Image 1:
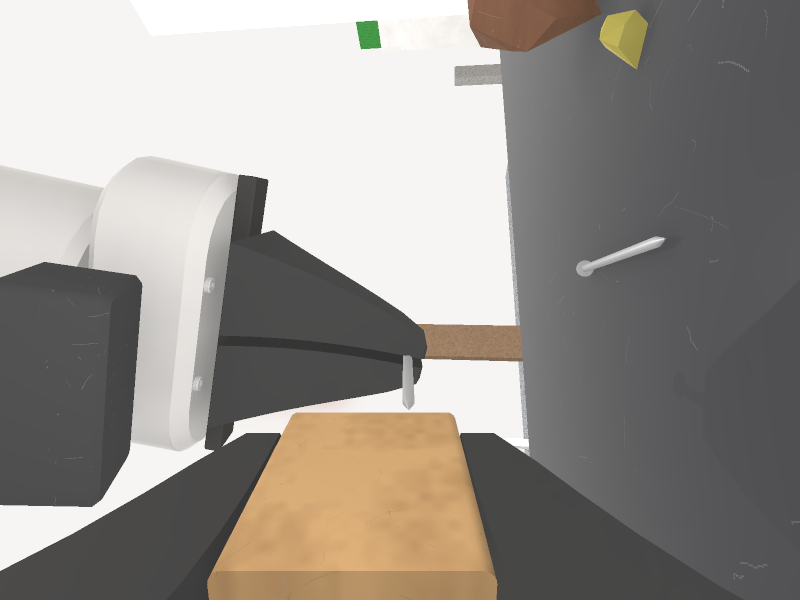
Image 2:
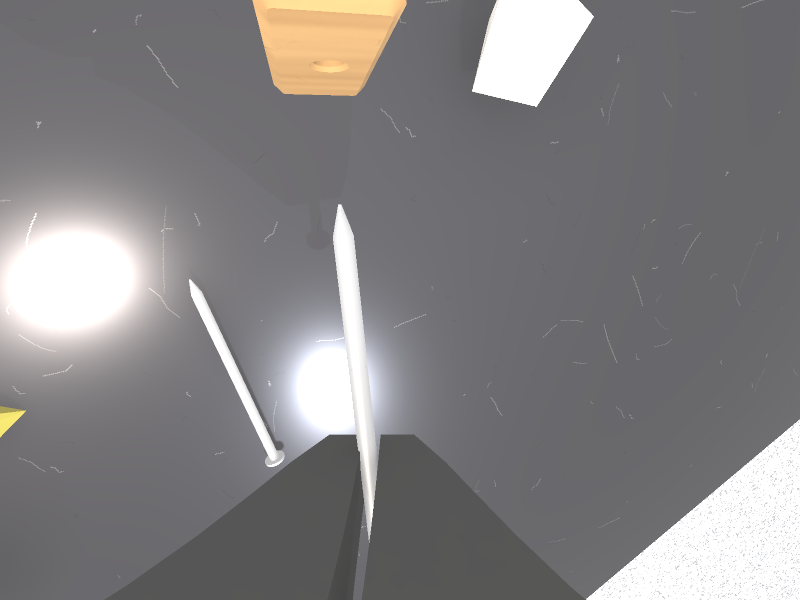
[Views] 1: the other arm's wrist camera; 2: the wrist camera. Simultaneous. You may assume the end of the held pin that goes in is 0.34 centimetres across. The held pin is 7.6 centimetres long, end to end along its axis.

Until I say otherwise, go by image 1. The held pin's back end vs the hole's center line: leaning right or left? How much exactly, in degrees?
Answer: Right, 1°
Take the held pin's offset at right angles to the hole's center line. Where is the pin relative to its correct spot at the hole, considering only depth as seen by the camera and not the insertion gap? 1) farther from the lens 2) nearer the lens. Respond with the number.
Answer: 1
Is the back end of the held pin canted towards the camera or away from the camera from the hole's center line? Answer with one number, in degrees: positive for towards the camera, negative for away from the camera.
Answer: -4
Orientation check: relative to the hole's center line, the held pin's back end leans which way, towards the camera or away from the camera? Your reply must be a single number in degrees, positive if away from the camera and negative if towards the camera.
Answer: 4
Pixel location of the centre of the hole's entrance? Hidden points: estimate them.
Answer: (376, 442)
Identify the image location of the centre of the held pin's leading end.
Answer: (408, 409)
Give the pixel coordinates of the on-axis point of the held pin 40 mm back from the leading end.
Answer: (407, 363)
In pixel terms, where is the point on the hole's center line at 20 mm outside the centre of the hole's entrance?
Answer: (380, 402)
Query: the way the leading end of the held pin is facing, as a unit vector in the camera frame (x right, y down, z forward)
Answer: [-0.01, 0.16, -0.99]
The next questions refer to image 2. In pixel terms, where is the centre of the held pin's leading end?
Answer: (339, 204)
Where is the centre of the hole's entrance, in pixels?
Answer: (329, 66)
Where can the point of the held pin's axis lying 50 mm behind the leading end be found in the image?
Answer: (370, 475)
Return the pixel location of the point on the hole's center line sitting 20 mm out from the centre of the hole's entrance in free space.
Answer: (337, 219)
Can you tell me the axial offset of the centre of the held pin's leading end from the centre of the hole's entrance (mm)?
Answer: 18.0 mm
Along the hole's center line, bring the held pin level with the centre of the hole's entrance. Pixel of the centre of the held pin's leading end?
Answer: (333, 81)
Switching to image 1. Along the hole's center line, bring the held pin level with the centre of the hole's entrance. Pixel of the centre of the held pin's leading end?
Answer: (410, 447)
